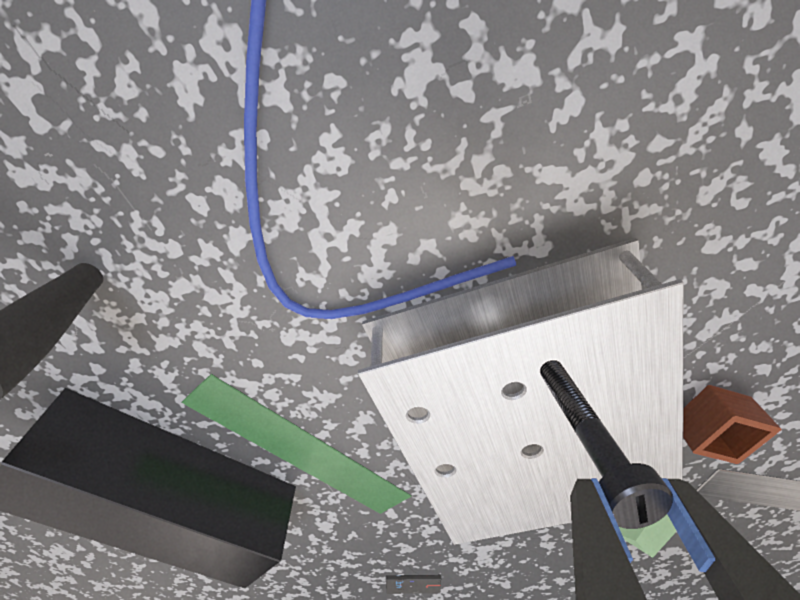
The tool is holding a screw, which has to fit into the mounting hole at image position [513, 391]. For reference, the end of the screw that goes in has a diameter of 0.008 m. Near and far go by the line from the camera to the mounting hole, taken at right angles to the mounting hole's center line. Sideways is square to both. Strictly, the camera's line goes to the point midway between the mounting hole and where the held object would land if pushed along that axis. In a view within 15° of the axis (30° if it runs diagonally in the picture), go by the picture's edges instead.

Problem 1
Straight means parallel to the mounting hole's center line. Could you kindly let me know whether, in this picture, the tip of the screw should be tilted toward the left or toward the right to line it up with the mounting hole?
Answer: The tip should be tilted toward the right.
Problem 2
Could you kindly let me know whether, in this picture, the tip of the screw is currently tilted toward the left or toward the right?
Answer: The tip is tilted toward the left.
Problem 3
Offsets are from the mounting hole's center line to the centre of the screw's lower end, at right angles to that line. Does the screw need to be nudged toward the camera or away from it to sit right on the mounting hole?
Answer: Away from it
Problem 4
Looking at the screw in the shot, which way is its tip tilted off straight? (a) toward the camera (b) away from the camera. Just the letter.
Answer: b
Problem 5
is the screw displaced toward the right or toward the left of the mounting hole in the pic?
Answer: toward the right
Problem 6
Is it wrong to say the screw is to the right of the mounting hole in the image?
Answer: No
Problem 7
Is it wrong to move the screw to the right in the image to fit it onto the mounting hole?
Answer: Yes
